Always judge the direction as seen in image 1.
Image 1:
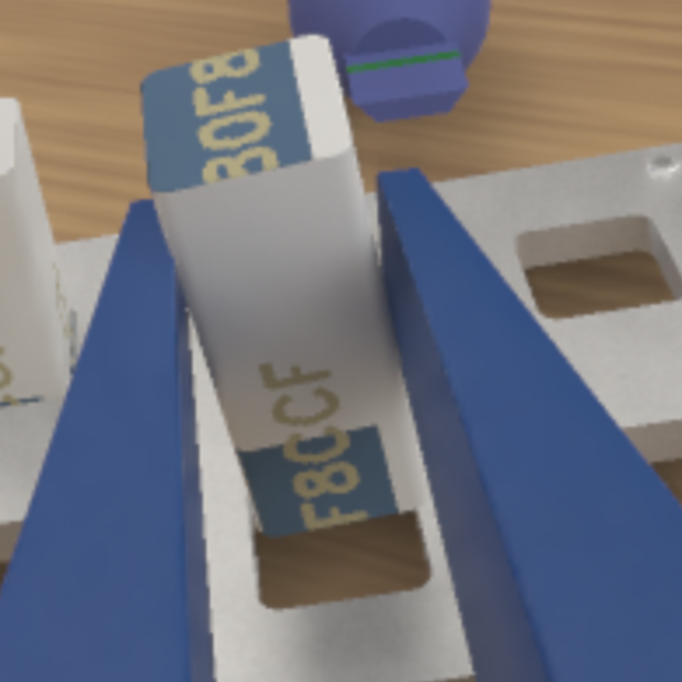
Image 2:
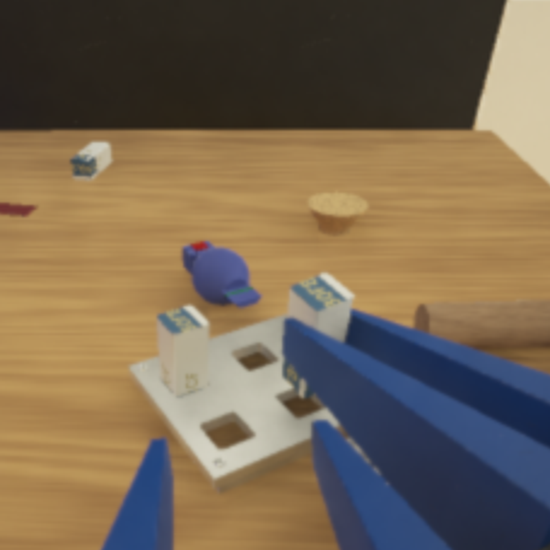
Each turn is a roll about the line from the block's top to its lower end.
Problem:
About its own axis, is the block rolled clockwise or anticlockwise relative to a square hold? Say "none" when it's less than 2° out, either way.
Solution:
none
